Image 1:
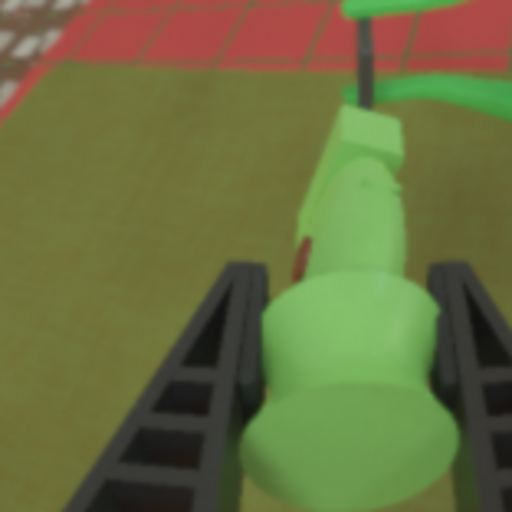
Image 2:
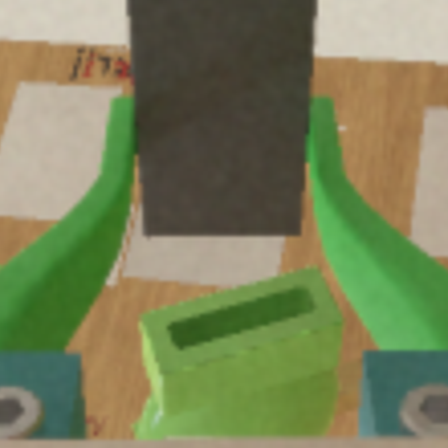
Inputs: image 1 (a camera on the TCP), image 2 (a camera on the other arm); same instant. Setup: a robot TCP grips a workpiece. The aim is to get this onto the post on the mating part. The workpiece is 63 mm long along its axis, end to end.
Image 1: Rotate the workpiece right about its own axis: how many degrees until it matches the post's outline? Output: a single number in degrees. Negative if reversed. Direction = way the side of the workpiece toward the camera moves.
-18
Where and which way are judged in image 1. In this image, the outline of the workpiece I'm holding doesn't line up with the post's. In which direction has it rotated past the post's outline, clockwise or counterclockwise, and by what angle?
Clockwise, 18°.
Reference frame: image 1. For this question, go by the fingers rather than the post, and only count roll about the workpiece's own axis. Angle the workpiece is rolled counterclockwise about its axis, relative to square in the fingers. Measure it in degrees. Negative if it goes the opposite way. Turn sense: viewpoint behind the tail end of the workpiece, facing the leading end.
-18
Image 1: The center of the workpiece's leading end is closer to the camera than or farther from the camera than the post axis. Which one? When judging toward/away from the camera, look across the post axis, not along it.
farther
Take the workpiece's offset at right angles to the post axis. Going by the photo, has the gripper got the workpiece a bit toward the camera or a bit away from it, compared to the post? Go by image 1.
A bit away from the camera, 3 mm.
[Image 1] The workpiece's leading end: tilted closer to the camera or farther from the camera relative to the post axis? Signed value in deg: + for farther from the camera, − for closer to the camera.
0
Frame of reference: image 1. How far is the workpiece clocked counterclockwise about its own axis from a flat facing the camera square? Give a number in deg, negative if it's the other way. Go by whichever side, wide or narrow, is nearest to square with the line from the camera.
-18
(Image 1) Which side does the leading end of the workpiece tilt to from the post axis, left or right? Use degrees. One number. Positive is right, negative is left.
0
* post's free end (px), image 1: [365, 91]
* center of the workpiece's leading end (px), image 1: [347, 170]
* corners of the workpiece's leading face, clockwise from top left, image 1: [342, 103], [401, 119], [352, 230], [298, 217]
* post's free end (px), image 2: [222, 230]
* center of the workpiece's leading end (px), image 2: [242, 317]
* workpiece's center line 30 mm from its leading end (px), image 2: [240, 426]
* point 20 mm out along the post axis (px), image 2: [222, 322]
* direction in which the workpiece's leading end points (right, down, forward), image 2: [0.01, -0.72, -0.70]
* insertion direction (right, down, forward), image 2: [0.01, -0.72, -0.70]
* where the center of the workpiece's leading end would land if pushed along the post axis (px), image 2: [244, 207]
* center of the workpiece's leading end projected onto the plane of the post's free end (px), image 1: [347, 103]
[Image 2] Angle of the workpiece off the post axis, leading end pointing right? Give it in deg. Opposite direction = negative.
0
